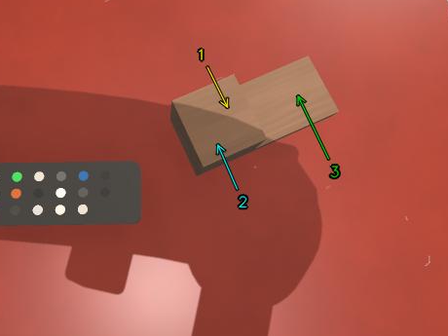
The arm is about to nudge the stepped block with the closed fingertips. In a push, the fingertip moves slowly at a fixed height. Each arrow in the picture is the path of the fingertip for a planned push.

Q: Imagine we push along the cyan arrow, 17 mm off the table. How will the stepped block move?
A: It slides, and turns clockwise by about 20° (seen from above).
